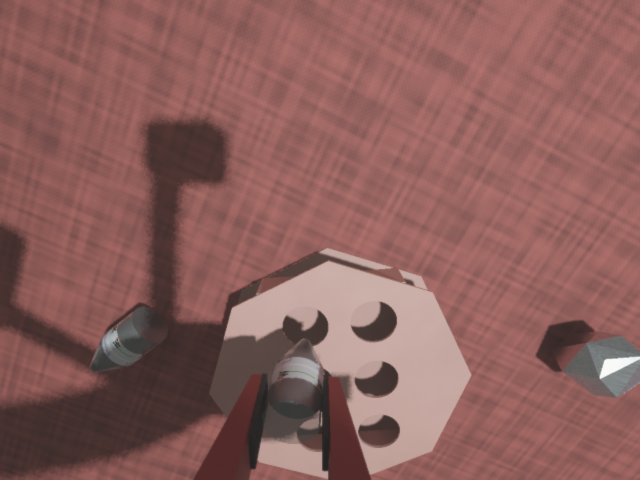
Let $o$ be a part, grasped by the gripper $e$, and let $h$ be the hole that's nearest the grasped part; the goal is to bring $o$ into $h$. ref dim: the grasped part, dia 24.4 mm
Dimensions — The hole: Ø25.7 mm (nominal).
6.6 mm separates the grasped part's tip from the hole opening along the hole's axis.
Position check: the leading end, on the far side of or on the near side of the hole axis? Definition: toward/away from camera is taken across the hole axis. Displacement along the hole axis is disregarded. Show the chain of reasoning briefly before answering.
Leading end at (304, 343), hole at (305, 327)
Gap along the axis ≈ 6.6 mm
Pushed straight in, it lands at (305, 336)
Its miss has a component of 9.1 px to the far side
Scale that way ≈ 1.59 px/mm
Offset = 9.1 / 1.59 = 5.7 mm
Final answer: far side

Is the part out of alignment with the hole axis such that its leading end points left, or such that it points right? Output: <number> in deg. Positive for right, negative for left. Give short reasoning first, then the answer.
Leading end at (304, 343)
30 mm back along its center line: (297, 386)
If it were straight, that would be at (301, 380)
The difference has a component of 4.2 px left
At about 2.19 px/mm, that's 4.2 / 2.19 = 1.9 mm
Its rear end leans asin(1.9 / 30) = 4° that way, so its leading end points right
Final answer: 4

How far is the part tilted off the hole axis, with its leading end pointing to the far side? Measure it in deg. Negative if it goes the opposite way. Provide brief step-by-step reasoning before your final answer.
Leading end at (304, 343)
30 mm back along its center line: (297, 386)
If it were straight, that would be at (301, 380)
The difference has a component of 6.0 px to the far side
At about 1.84 px/mm, that's 6.0 / 1.84 = 3.3 mm
Its rear end leans asin(3.3 / 30) = 6° that way, so its leading end points to the near side
Final answer: -6
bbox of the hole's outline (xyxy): [282, 306, 328, 347]
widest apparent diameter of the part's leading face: 11 px
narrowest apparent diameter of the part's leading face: 9 px
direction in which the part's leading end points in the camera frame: [0.08, -0.38, 0.92]
